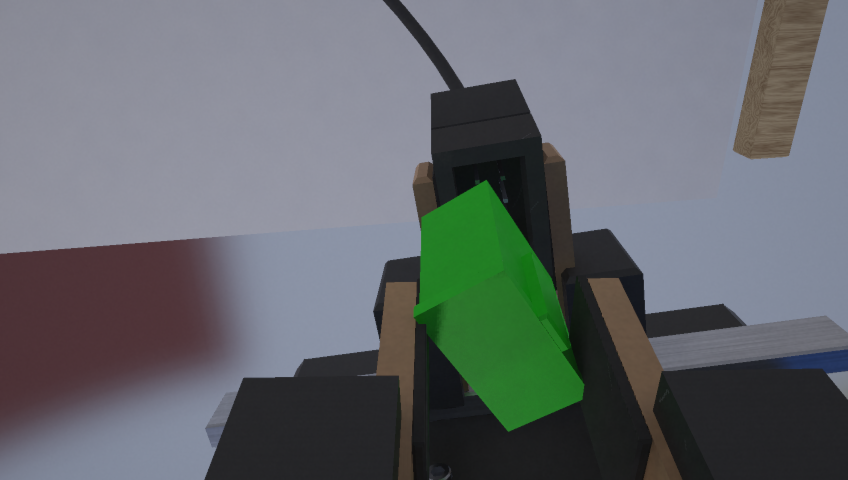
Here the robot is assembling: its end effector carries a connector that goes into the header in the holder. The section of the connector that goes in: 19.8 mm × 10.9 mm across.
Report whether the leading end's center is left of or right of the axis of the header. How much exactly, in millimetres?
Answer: left, 2 mm

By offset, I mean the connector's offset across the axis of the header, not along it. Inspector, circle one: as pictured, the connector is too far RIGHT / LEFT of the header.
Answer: Left

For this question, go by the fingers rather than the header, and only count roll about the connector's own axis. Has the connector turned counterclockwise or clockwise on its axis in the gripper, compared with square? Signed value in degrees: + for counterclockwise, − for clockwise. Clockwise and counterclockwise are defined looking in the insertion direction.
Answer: 32

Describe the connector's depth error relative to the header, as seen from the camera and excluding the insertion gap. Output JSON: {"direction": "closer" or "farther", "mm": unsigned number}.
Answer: {"direction": "closer", "mm": 1}

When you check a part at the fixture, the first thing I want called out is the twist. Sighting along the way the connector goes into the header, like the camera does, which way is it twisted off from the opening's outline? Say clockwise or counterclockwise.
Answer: counterclockwise

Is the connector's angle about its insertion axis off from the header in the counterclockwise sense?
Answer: Yes.

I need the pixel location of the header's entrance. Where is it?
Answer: [495, 218]

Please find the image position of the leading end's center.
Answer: [488, 247]

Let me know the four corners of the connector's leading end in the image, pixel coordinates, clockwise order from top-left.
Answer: [421, 216], [486, 179], [551, 277], [489, 308]

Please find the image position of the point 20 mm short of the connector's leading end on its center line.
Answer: [502, 332]

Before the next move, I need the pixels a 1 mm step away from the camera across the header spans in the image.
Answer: 5.3

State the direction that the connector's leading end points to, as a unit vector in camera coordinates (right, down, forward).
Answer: [0.01, -0.50, 0.86]

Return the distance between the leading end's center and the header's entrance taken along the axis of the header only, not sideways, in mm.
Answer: 11 mm

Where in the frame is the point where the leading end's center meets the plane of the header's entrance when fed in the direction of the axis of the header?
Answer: [482, 213]

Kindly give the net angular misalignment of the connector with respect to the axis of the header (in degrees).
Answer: 0°
